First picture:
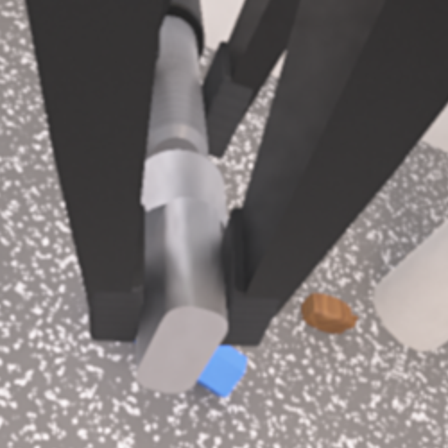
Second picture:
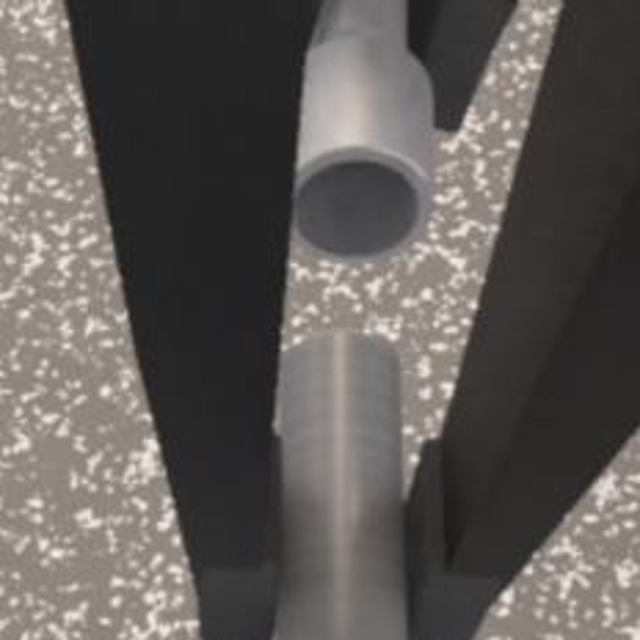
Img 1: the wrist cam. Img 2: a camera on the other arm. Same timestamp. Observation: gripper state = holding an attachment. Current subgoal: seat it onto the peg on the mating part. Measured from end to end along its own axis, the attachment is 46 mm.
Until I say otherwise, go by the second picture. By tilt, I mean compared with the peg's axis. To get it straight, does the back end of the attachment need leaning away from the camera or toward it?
Toward the camera
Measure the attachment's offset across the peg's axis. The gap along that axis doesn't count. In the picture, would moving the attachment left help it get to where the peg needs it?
Yes
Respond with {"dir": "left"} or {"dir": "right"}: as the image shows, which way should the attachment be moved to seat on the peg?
{"dir": "left"}
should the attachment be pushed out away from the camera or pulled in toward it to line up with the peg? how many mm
pushed out away from the camera, 3.7 mm
